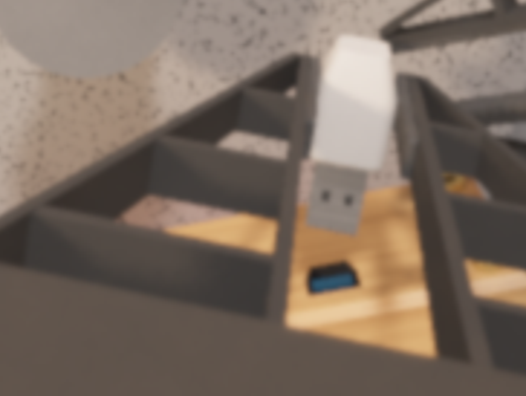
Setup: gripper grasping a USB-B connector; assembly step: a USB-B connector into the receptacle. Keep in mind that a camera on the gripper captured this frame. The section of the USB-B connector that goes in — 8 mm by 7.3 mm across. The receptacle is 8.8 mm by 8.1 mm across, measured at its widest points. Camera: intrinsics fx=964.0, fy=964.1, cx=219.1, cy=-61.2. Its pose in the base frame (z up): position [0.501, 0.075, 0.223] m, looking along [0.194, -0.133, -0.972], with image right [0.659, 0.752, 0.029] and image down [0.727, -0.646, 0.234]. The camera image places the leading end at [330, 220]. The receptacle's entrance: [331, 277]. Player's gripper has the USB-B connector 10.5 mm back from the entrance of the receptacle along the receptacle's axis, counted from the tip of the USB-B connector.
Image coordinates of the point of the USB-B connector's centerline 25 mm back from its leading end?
[359, 72]
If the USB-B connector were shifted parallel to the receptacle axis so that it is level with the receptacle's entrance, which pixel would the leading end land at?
[341, 278]
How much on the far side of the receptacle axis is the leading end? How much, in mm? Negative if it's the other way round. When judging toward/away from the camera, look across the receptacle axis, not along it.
-0.7
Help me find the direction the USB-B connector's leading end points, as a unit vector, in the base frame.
[0.64, -0.77, 0.03]
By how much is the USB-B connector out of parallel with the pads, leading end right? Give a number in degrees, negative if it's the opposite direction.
0
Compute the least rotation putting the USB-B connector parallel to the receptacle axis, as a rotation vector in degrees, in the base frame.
[1, 1, 20]
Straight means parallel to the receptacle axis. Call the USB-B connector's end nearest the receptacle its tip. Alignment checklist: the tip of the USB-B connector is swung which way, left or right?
left
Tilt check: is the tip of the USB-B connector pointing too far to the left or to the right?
left
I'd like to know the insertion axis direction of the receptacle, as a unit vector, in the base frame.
[0.86, -0.51, 0.00]
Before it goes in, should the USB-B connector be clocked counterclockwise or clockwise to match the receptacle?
counterclockwise
